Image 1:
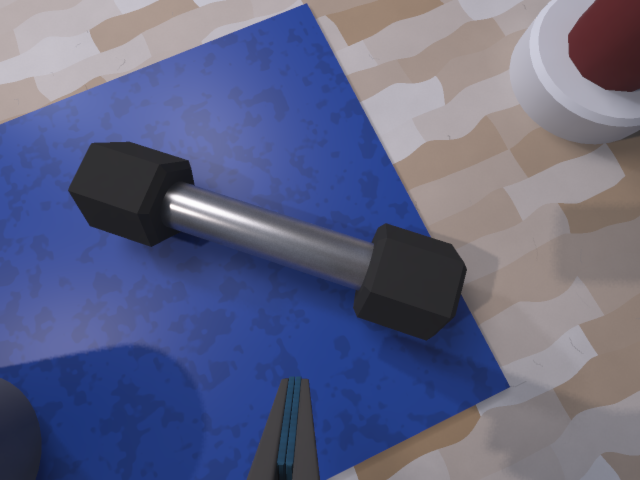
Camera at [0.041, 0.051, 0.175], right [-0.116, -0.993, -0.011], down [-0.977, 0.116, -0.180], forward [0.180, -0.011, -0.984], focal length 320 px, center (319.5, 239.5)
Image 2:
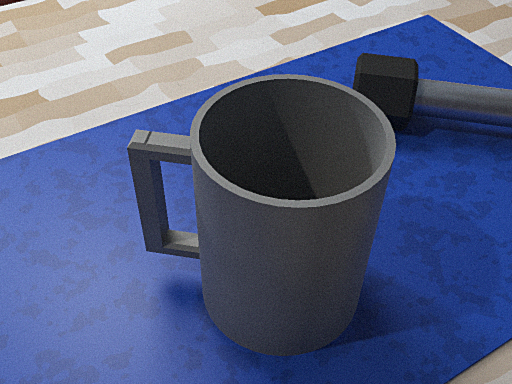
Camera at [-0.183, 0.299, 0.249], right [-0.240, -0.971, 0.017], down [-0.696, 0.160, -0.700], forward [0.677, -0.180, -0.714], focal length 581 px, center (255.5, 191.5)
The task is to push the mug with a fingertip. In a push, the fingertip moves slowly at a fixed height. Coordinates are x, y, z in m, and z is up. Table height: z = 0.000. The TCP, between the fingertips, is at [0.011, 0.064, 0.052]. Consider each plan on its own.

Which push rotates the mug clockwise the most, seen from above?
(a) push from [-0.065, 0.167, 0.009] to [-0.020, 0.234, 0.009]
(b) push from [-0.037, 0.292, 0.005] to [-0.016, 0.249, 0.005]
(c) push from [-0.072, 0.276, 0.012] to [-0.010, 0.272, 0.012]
(c)

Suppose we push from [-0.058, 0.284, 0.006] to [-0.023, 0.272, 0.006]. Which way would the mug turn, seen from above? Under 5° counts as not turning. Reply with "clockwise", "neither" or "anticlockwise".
clockwise

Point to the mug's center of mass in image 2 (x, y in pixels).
[271, 227]

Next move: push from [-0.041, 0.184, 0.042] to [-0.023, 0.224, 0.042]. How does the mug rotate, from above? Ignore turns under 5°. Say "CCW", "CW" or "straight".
straight

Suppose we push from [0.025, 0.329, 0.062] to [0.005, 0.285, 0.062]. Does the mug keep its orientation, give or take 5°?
Yes.
